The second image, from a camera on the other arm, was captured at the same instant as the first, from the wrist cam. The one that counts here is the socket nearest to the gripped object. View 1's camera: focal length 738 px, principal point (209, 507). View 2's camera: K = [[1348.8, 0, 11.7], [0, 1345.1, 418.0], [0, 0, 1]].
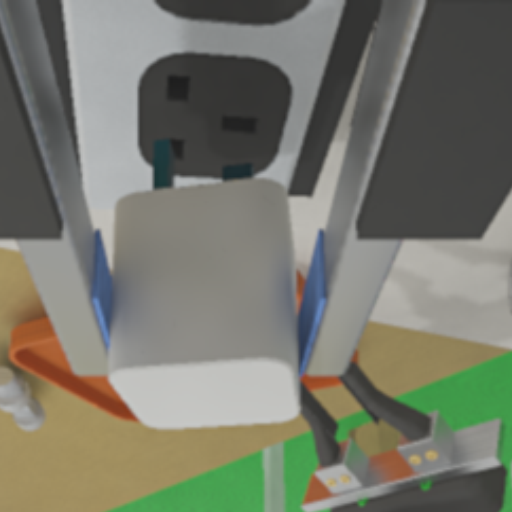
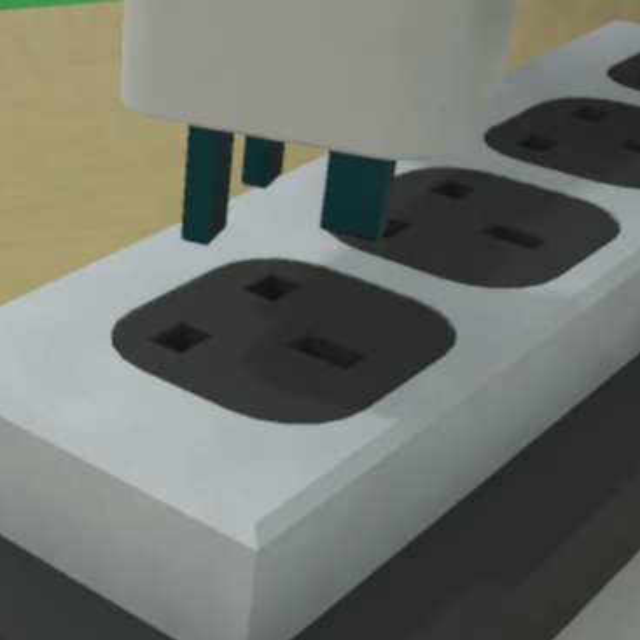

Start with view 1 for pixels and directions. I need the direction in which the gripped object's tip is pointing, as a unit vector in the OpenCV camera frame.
[0.00, -0.97, 0.23]

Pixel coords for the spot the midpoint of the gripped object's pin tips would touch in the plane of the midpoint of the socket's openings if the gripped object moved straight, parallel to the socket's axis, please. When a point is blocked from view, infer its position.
(209, 118)

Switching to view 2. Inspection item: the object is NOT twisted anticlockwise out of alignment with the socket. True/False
False

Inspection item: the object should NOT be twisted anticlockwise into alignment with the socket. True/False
True

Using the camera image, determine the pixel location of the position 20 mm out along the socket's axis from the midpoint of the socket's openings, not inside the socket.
(298, 201)

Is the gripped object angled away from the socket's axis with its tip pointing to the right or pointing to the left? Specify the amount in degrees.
0°

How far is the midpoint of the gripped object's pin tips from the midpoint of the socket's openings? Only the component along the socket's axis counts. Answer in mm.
16.4 mm

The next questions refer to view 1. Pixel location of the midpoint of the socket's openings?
(211, 123)

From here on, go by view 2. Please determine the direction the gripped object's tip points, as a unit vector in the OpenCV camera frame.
[0.00, 0.85, 0.53]

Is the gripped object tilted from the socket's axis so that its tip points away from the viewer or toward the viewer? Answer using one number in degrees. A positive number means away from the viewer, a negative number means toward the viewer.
0

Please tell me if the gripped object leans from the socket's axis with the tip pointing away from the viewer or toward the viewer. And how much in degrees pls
0°

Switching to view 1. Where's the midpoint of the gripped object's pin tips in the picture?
(209, 171)

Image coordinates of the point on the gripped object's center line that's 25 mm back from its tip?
(209, 257)

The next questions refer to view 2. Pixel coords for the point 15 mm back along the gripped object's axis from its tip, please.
(311, 115)

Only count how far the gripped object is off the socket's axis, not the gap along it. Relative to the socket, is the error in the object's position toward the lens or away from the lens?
Away from the lens

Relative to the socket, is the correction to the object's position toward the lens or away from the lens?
Toward the lens

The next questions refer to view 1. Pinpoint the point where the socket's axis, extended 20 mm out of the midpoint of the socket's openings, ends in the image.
(211, 188)

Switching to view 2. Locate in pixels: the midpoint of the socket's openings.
(283, 332)

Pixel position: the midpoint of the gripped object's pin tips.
(298, 220)

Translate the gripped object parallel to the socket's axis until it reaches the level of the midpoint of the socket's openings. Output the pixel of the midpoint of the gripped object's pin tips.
(286, 325)
